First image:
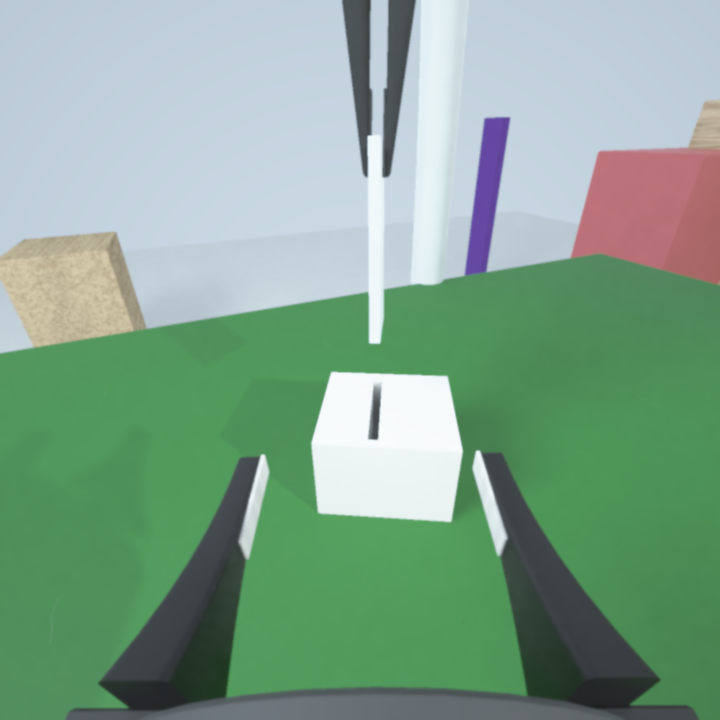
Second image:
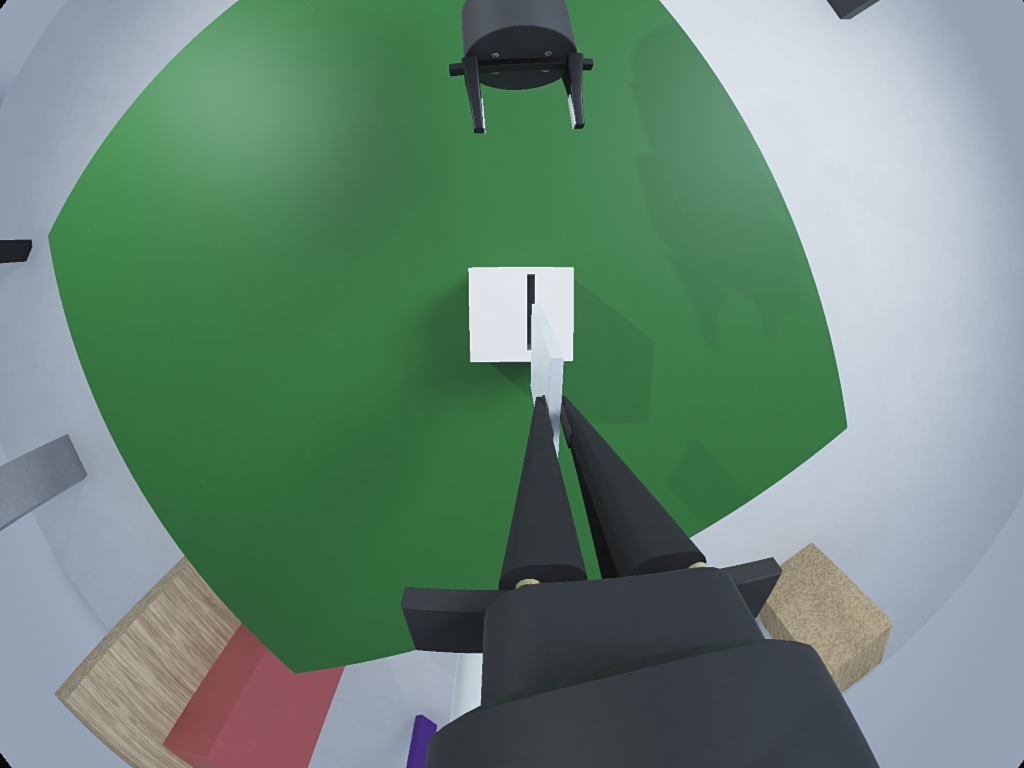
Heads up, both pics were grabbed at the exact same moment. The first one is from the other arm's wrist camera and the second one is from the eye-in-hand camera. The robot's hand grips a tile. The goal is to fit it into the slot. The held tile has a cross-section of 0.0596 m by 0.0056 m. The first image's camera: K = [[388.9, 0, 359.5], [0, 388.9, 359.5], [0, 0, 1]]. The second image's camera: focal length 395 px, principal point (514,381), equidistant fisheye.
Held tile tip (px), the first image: (377,329)
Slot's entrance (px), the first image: (375,407)
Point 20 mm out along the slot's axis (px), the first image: (375,380)
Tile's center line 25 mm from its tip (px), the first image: (377,289)
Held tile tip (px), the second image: (535,346)
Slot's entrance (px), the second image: (531,312)
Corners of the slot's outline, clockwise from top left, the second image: (526,274), (535,274), (535,350), (527,350)
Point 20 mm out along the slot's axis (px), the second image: (532,313)
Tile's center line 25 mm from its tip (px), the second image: (538,359)
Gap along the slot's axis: 43.9 mm
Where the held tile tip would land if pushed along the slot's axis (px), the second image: (531,338)
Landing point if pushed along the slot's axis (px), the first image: (376,388)
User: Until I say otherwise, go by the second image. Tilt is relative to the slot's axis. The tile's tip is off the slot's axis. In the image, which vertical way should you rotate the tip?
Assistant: Down
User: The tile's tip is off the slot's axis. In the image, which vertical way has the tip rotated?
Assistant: Up
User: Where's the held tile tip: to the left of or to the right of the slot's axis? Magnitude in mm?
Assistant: Right, 0.5 mm
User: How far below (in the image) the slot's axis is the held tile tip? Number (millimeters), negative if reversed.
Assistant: 21.0
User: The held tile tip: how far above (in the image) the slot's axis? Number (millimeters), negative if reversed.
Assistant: -21.0
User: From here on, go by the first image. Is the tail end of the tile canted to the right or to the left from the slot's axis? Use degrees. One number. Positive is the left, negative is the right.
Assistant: 0.7
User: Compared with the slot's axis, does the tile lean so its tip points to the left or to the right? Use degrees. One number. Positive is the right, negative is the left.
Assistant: 0.7
